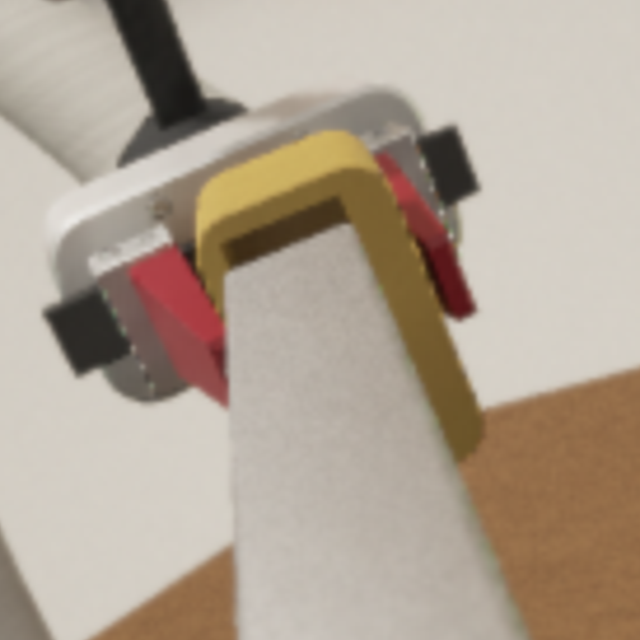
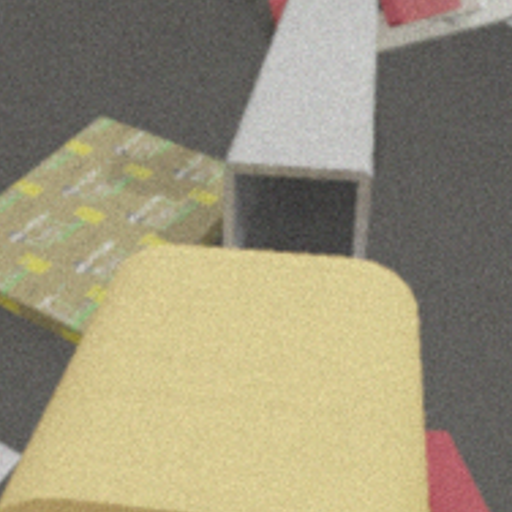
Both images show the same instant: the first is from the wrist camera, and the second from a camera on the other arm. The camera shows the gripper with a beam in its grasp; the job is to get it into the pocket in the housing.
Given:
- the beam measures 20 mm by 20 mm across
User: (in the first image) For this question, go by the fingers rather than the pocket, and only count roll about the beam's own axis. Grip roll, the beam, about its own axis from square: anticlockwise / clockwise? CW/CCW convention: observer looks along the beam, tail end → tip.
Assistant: Anticlockwise

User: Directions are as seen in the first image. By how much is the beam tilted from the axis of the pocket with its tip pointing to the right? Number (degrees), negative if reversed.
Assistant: 0

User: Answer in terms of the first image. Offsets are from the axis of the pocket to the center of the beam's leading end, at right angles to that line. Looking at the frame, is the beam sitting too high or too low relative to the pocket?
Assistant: Too high

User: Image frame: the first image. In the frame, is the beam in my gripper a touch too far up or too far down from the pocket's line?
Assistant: up

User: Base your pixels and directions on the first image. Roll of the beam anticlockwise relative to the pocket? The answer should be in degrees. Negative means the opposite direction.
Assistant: 0
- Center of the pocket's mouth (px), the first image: (304, 277)
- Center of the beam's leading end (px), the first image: (314, 311)
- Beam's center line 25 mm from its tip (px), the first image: (327, 364)
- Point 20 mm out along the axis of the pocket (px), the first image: (312, 311)
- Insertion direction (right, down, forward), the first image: [-0.17, -0.37, 0.92]
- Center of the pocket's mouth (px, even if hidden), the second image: (276, 358)
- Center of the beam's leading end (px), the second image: (294, 230)
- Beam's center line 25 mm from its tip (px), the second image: (308, 155)
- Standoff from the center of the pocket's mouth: 26.1 mm
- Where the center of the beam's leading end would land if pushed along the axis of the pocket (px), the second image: (272, 346)
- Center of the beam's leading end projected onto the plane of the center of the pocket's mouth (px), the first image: (302, 267)

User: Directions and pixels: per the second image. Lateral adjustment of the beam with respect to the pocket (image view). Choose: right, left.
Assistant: Right
